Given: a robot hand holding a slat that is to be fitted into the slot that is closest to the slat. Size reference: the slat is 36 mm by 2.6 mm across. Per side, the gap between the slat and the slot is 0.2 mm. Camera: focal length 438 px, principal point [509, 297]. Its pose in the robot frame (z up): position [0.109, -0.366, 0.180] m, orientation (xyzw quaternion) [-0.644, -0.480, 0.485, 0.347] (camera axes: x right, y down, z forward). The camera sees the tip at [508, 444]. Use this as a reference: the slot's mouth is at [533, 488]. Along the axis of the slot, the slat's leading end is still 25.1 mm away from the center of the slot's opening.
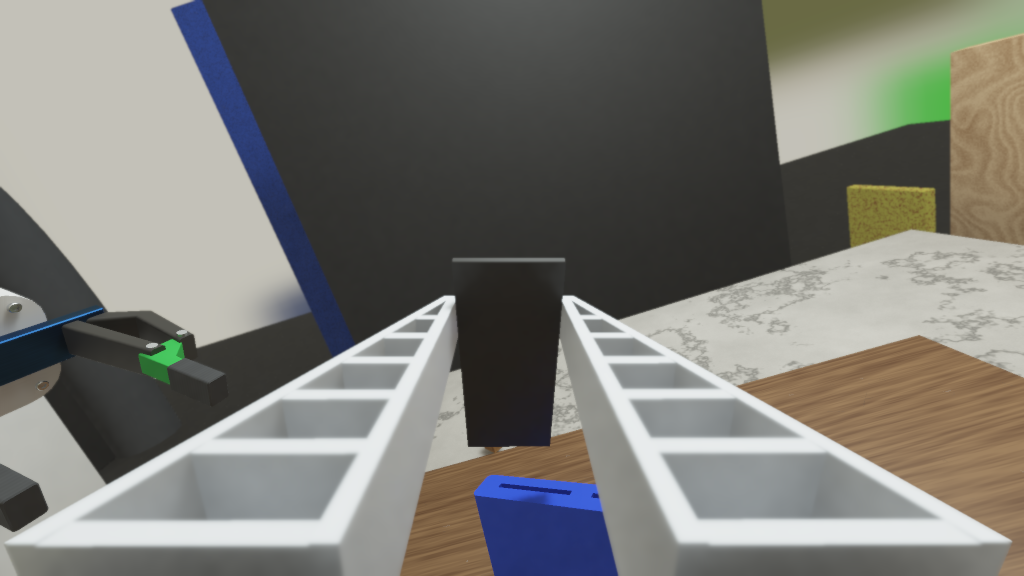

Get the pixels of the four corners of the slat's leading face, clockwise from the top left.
[468, 442], [549, 441], [550, 446], [467, 447]

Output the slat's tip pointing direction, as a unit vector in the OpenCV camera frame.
[0.00, 0.82, 0.58]

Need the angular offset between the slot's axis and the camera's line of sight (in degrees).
58°

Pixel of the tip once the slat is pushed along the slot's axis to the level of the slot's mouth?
[520, 495]

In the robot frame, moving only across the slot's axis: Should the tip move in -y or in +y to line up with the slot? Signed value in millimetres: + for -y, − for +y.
-6.1

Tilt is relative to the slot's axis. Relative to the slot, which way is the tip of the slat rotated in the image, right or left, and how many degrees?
Left, 9 degrees

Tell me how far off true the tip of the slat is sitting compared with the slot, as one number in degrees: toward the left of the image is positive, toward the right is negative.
9°

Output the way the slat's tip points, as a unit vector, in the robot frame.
[-0.32, -0.25, -0.91]

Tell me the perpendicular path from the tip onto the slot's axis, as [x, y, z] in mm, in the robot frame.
[-3.0, 6.1, -1.0]

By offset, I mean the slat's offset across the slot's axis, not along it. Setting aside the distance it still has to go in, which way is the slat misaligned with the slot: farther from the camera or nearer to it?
Nearer

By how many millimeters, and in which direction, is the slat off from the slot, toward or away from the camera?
2.8 mm toward the camera

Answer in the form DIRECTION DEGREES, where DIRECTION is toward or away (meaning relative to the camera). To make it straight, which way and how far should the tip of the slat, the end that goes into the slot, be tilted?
toward 28

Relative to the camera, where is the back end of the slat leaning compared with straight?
Toward the camera

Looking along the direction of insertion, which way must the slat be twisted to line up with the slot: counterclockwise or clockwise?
clockwise

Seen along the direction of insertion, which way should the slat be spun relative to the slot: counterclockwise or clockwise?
It should be spun clockwise.

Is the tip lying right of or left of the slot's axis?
left

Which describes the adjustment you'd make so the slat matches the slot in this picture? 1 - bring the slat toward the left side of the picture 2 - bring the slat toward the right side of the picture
2

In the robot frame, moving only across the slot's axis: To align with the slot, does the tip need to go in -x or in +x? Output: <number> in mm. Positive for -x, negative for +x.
+3.0
